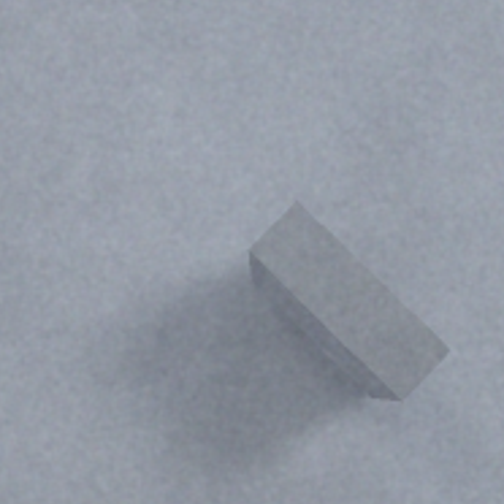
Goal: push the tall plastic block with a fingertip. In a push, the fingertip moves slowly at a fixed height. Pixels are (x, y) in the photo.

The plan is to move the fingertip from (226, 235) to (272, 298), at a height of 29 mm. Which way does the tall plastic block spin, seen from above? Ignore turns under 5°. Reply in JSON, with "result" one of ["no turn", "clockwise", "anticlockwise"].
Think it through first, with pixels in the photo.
In the photo, it goes mostly down.
The center of mass is at (338, 309). Projected to the push's height, it's at (335, 312).
The push's line passes left of the center of mass.
Pushing down, left of the center of mass, turns it counterclockwise.
Answer: {"result": "anticlockwise"}
